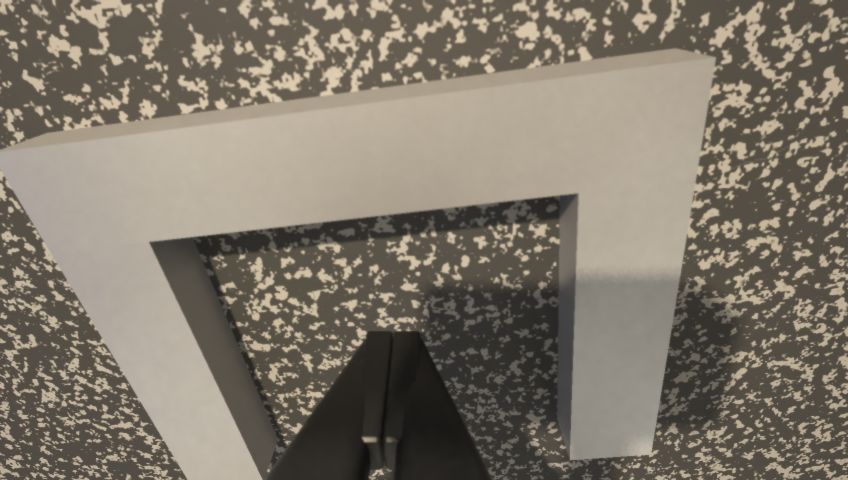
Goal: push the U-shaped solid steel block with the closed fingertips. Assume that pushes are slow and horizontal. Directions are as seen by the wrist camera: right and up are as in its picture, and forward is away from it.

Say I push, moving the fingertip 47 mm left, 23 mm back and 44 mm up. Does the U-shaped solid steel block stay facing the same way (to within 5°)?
No.
